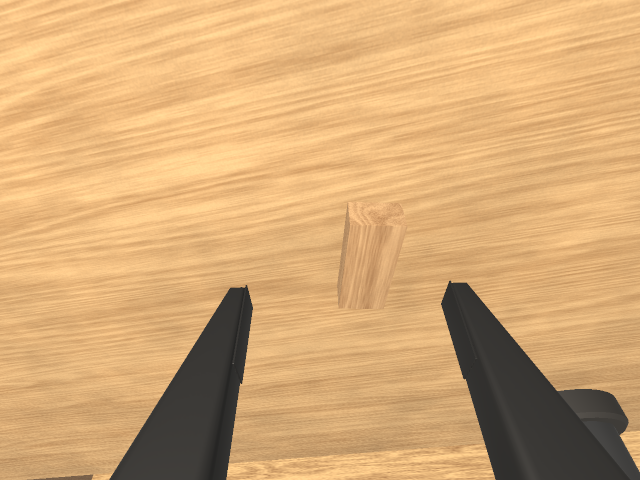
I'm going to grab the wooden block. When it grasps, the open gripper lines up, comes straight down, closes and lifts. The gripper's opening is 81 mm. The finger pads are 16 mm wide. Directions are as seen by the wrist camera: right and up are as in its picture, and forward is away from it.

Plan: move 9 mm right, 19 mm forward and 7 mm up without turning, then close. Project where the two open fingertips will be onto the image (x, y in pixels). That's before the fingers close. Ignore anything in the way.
(276, 275) and (450, 271)

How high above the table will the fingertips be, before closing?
6 mm

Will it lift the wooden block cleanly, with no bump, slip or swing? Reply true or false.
true

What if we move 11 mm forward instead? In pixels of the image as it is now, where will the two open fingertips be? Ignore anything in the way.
(254, 292) and (436, 288)

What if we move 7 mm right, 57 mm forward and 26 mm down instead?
(281, 327) and (422, 324)

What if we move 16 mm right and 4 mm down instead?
(289, 306) and (484, 302)

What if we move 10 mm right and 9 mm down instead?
(275, 318) and (469, 314)

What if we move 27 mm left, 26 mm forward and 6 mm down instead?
(204, 301) and (370, 297)
